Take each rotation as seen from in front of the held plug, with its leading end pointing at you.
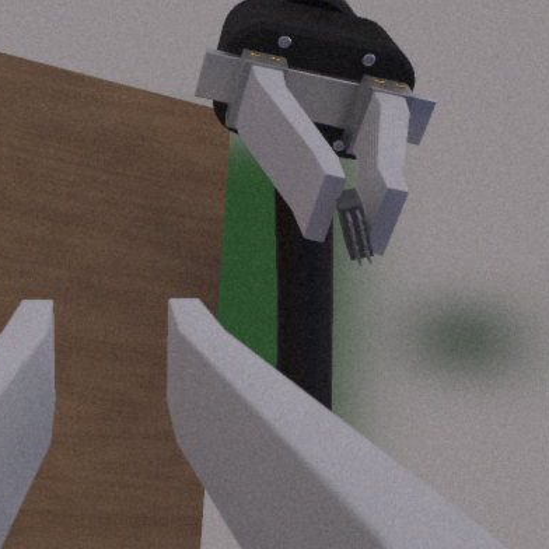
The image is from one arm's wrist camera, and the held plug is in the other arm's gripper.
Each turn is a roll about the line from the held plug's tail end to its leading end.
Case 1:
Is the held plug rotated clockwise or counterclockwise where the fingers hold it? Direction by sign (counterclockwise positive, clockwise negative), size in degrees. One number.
29.0

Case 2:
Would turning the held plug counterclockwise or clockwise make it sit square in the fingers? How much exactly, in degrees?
Clockwise, 29.0°

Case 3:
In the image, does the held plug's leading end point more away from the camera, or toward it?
Toward
